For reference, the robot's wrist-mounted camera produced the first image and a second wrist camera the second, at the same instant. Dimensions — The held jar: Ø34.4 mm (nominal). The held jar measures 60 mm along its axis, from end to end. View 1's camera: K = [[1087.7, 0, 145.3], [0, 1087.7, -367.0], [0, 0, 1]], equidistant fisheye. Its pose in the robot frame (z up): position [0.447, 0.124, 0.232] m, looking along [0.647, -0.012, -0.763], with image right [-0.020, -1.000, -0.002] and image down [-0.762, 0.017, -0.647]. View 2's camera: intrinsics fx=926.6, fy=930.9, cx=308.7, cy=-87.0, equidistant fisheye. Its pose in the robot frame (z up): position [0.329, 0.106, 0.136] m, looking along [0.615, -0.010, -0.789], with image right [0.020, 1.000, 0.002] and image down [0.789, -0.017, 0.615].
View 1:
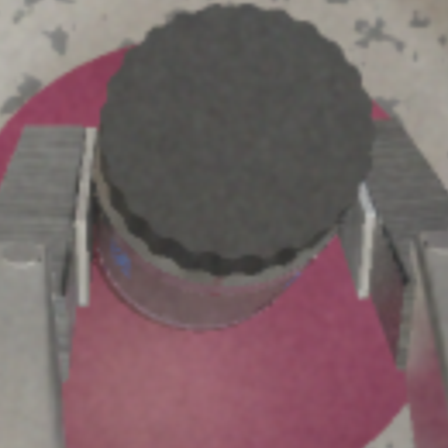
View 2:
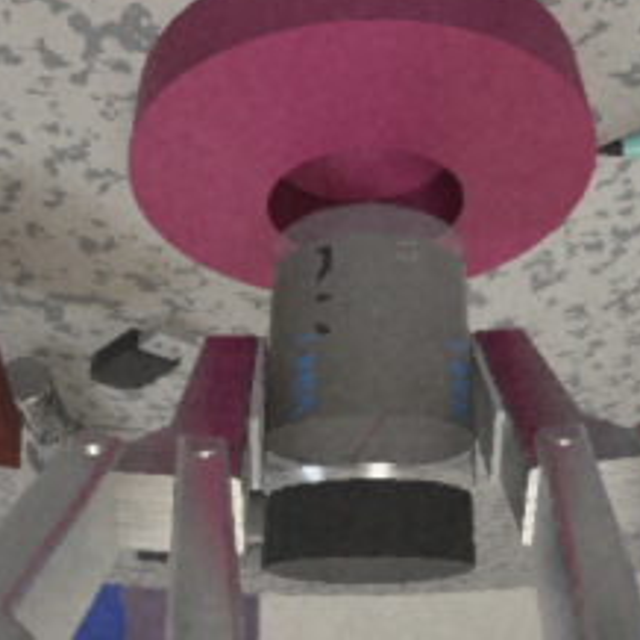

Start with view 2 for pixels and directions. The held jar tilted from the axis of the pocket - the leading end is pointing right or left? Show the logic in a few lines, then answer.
Leading end at [368, 244]
50 mm back along its center line: [368, 511]
If it were straight, that would be at [380, 507]
The difference has a component of 11.6 px left
At about 6.44 px/mm, that's 11.6 / 6.44 = 1.8 mm
Its back end leans asin(1.8 / 50) = 2° that way, so its leading end points right
So: right

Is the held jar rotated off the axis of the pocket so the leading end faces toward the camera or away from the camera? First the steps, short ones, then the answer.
If it were straight, the held jar would be seen about 58° from end-on
It's seen about 62° from end-on
Its back end leans 62 - 58 = 4° away from the camera, so its leading end points toward the camera
So: toward

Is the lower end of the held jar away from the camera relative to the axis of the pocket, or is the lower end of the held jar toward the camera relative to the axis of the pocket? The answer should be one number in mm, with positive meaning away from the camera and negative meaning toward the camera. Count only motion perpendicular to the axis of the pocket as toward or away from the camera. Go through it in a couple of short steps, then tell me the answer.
Leading end at [368, 244], pocket at [365, 207]
Gap along the axis ≈ 9.7 mm
Pushed straight in, it lands at [366, 201]
Its miss has a component of 6.6 px toward the camera
Scale that way ≈ 2.91 px/mm
Offset = 6.6 / 2.91 = 2.3 mm
So: -2.3

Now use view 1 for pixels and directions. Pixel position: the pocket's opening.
[198, 228]

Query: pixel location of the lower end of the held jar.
[200, 232]

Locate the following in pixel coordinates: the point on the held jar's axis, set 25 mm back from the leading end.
[213, 197]

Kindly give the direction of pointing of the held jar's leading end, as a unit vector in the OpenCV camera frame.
[-0.03, 0.69, 0.72]

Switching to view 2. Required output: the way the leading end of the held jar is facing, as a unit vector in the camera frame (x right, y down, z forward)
[0.03, -0.66, 0.75]

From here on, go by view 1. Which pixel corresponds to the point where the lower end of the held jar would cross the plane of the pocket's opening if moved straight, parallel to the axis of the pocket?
[198, 240]

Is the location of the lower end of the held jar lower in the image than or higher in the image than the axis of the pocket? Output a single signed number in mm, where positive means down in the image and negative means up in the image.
2.3
